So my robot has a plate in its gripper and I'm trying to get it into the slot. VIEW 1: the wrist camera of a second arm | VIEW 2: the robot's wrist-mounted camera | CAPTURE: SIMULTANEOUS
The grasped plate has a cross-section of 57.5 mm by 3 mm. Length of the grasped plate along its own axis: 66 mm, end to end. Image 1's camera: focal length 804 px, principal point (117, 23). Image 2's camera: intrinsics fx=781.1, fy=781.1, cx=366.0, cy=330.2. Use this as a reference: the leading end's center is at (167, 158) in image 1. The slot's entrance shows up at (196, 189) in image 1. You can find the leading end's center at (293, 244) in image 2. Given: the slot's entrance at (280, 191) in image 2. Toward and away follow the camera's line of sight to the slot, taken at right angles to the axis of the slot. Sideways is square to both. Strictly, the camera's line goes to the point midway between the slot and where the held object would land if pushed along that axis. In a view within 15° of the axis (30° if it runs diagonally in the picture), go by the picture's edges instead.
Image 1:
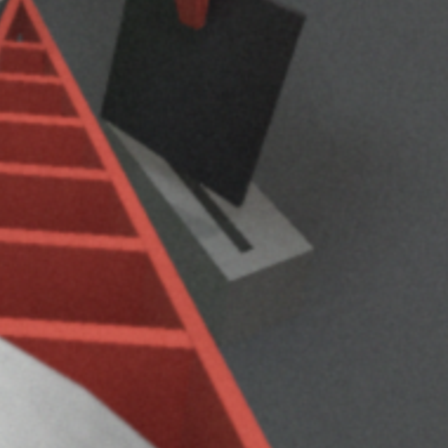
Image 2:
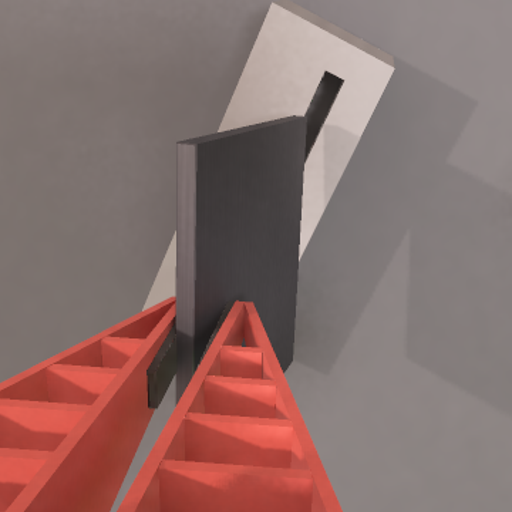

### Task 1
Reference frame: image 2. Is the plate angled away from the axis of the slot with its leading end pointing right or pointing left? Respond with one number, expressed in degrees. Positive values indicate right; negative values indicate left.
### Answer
10

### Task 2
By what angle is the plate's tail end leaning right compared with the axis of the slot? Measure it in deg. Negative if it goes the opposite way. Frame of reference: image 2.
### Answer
-10

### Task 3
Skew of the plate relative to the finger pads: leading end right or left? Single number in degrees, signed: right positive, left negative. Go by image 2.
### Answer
9

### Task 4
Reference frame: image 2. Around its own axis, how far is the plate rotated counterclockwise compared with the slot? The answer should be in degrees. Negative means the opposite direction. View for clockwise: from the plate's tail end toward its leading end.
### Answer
23

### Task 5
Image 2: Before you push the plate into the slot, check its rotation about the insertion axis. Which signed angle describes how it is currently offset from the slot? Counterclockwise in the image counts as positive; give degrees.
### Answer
+23°

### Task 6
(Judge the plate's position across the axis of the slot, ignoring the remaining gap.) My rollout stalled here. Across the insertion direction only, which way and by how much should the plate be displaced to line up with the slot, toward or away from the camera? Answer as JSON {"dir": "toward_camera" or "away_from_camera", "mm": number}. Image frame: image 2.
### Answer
{"dir": "toward_camera", "mm": 7.6}

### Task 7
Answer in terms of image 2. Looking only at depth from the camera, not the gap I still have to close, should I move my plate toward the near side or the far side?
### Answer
Toward the near side.

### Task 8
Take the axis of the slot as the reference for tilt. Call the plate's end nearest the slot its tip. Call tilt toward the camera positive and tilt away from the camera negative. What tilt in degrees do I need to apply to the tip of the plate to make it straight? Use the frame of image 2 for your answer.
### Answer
+2°

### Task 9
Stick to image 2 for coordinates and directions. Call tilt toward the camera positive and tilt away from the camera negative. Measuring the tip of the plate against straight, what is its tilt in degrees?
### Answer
-2°
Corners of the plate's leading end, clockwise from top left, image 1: (99, 117), (105, 114), (242, 205), (237, 209)
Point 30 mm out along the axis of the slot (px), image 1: (204, 115)
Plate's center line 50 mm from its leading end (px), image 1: (204, 22)
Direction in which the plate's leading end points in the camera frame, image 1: [-0.19, 0.88, 0.44]
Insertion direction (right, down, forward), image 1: [-0.02, 0.87, 0.50]
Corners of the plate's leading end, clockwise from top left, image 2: (294, 115), (307, 116), (293, 360), (281, 359)
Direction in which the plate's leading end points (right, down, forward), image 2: [0.16, -0.31, 0.94]
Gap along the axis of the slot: 10.2 mm
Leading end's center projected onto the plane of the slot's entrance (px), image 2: (297, 231)
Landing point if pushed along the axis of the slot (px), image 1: (165, 183)
